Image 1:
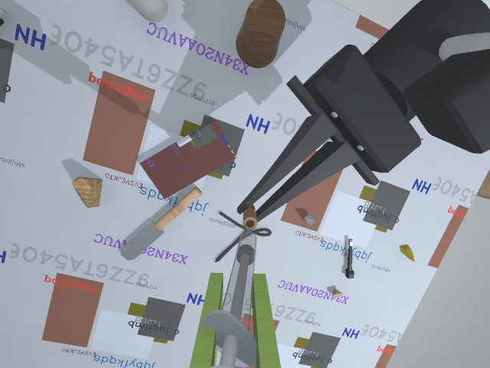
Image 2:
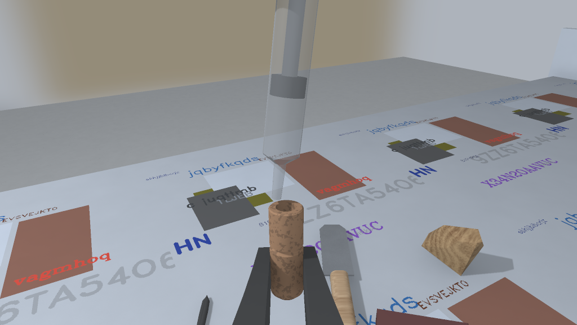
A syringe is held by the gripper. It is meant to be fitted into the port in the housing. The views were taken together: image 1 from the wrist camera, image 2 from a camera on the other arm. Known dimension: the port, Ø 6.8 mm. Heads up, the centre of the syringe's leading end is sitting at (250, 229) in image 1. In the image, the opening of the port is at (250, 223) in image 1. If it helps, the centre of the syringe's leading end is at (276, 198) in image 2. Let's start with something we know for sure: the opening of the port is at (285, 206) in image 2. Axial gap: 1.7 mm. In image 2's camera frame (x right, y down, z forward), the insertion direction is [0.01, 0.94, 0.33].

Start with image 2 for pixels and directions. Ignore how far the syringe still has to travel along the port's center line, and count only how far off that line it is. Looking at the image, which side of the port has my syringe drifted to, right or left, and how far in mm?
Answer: Left, 3.1 mm
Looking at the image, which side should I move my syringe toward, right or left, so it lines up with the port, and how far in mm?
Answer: Right, 3.1 mm
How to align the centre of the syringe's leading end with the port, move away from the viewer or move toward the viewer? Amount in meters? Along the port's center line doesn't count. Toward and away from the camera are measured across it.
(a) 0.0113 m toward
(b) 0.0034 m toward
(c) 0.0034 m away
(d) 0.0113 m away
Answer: b
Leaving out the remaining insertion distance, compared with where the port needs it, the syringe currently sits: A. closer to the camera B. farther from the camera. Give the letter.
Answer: B
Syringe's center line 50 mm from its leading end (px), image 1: (243, 267)
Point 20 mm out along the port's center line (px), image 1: (251, 236)
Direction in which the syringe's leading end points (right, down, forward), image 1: [0.09, -0.19, 0.98]
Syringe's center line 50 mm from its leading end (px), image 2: (293, 41)
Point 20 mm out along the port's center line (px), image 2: (285, 148)
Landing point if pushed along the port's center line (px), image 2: (276, 202)
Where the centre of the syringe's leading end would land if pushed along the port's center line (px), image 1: (249, 229)
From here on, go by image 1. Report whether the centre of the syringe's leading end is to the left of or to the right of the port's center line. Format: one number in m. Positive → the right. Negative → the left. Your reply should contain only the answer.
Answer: -0.0006
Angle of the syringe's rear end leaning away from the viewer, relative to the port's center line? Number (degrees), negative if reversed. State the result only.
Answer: -4
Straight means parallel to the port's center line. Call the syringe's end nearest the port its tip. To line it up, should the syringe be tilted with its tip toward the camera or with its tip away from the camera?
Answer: Tilt it 4° with its tip toward the camera.
